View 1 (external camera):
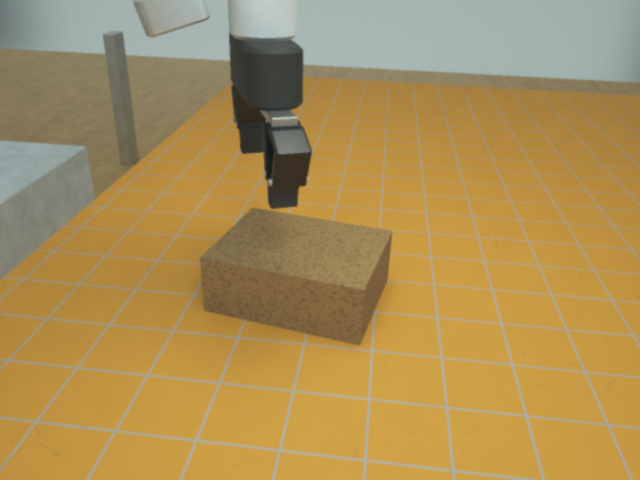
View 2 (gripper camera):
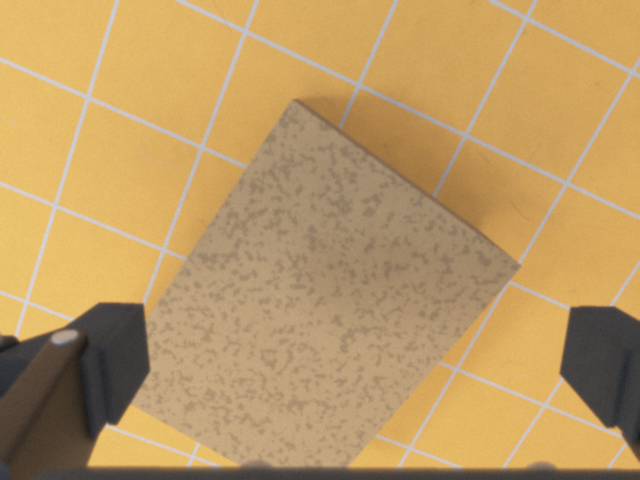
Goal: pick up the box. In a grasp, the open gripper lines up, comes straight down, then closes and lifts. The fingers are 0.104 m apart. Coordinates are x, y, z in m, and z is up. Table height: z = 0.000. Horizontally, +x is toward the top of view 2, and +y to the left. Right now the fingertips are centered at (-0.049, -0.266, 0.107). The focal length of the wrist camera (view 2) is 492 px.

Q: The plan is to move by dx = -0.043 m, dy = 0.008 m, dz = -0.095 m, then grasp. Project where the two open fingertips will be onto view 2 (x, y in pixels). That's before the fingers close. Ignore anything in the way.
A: (208, 323) and (434, 325)

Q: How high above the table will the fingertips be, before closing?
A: 0.012 m

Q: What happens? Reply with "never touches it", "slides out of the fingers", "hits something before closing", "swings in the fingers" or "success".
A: hits something before closing
